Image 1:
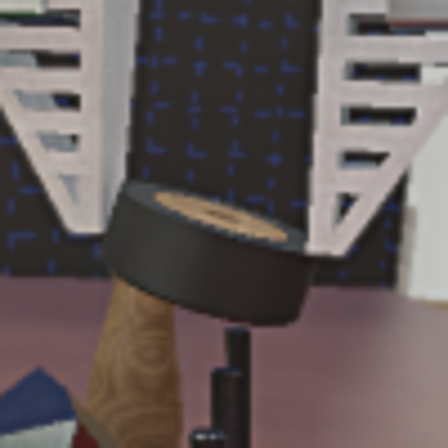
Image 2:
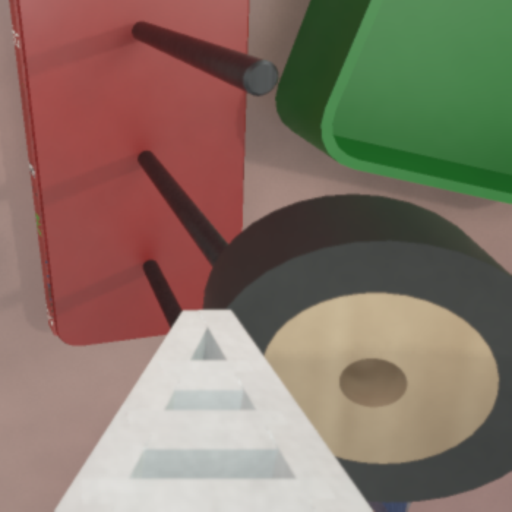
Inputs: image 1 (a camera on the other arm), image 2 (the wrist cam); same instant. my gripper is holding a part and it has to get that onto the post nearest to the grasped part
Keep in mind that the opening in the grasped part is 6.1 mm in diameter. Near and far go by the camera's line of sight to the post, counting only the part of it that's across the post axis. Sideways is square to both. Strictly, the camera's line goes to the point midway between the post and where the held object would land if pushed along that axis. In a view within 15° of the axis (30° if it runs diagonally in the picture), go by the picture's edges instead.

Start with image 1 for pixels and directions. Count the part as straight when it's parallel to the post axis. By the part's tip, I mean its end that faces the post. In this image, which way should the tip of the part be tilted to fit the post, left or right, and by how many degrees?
Right, 18 degrees
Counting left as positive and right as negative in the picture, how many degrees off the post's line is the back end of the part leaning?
-18°
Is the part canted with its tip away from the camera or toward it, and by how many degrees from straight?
Tip away from the camera, 3°
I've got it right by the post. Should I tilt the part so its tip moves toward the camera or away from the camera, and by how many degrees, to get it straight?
Tip toward the camera, 3°
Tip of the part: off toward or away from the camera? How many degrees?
Away, 3°
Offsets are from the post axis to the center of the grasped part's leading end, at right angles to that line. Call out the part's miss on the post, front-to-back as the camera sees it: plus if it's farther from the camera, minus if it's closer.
-7.2 mm
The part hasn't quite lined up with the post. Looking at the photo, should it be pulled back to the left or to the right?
It should be pulled back to the right.
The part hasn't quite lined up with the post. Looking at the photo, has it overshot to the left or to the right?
It has overshot to the left.
